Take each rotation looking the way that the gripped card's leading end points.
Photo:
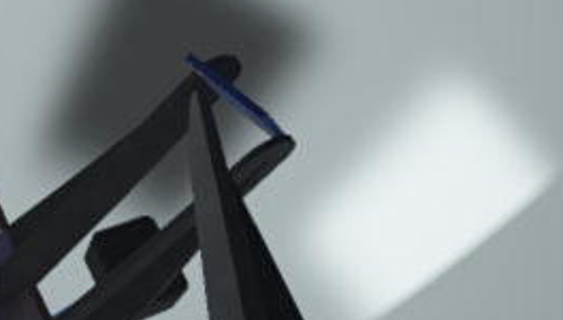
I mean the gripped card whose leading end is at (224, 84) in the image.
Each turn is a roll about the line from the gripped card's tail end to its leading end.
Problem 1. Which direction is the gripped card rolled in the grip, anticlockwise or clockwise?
Clockwise
